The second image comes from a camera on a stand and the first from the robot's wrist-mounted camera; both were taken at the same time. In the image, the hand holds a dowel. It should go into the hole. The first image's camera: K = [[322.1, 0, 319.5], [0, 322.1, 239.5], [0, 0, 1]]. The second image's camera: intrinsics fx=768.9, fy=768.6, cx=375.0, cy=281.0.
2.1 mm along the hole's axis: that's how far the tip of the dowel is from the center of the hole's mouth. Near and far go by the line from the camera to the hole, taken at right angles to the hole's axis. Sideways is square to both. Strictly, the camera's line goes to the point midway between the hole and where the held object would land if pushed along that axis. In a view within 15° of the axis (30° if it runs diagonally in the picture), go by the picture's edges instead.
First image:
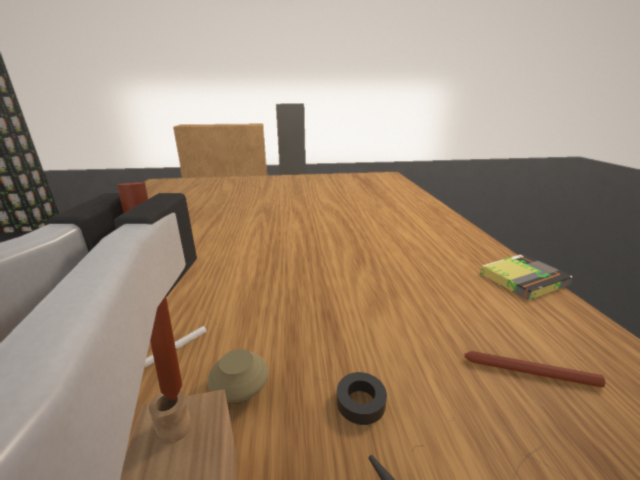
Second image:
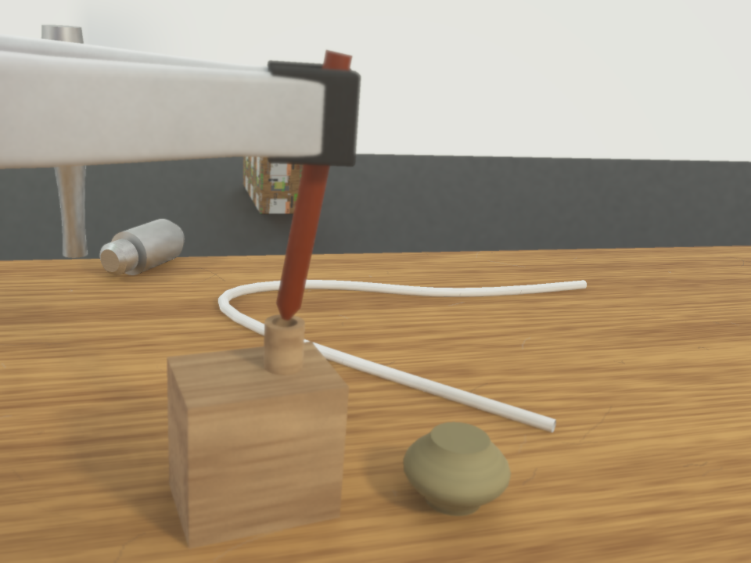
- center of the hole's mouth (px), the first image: (166, 401)
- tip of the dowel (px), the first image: (173, 397)
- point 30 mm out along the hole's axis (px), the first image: (146, 332)
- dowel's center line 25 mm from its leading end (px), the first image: (160, 332)
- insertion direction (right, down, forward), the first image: [0.01, 0.91, 0.41]
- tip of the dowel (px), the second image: (285, 318)
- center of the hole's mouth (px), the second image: (284, 322)
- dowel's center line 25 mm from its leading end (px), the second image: (303, 231)
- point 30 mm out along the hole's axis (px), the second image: (288, 217)
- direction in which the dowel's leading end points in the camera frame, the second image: [-0.22, 0.94, 0.27]
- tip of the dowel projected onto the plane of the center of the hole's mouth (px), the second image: (285, 326)
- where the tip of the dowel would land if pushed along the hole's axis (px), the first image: (174, 402)
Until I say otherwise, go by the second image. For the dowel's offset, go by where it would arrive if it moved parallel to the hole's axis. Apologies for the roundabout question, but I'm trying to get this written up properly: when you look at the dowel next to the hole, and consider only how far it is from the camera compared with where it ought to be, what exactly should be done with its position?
Move it farther from the camera
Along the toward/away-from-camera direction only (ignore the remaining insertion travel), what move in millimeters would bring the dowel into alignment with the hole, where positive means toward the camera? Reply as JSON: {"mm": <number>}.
{"mm": -2.7}
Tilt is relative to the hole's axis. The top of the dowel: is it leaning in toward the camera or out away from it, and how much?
Out away from the camera, 3 degrees
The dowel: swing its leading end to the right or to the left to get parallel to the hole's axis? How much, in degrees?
right, 9°
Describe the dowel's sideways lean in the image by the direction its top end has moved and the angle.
Right, 9°
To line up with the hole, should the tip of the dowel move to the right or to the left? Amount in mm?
left, 0.2 mm
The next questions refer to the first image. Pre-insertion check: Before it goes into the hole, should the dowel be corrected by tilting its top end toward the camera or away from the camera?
Its top end should be tilted 8° toward the camera.
